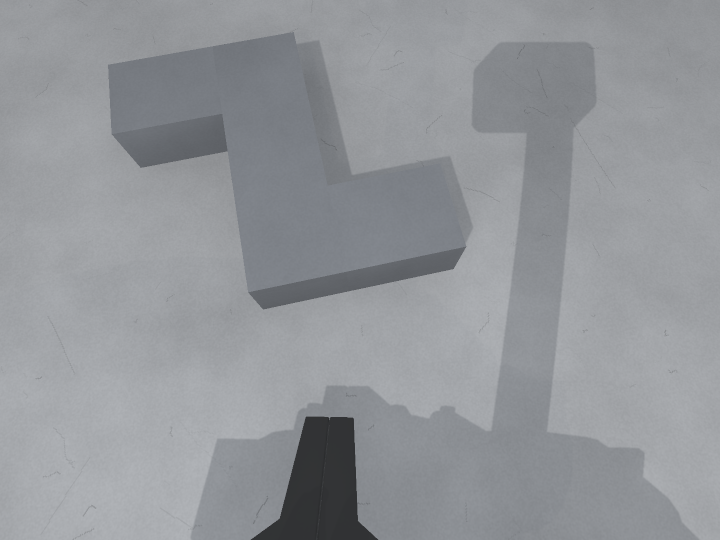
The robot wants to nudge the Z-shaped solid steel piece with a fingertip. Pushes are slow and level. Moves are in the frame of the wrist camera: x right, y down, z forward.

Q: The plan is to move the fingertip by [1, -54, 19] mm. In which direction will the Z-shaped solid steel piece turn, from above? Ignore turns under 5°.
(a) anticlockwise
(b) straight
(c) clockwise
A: a

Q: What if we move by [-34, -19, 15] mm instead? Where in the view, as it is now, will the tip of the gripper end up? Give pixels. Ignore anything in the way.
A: [228, 355]
